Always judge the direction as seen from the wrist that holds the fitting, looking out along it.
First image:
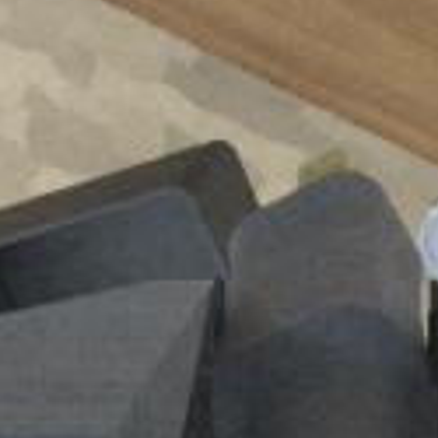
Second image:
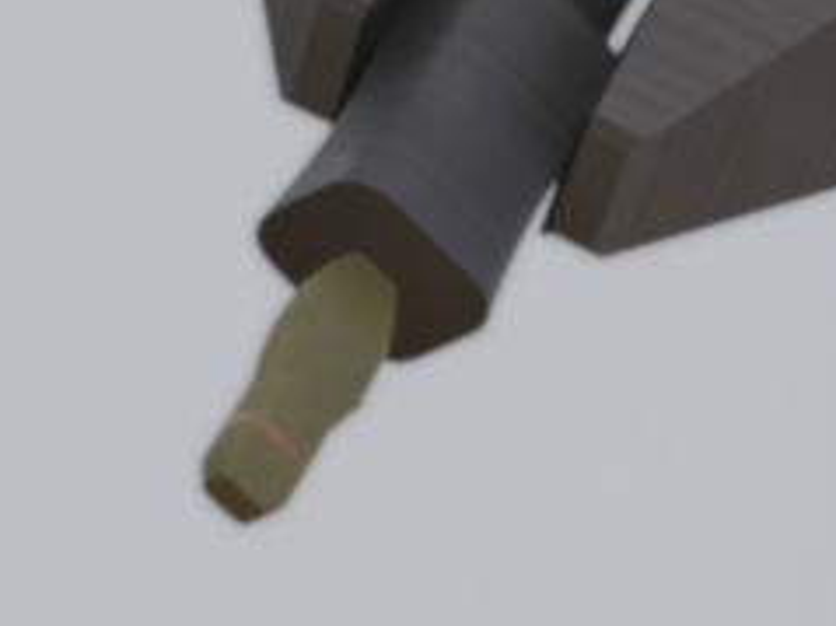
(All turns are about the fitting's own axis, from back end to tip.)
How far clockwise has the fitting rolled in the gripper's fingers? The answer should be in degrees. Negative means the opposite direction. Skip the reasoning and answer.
-30

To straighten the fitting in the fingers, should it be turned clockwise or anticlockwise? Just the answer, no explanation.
Clockwise
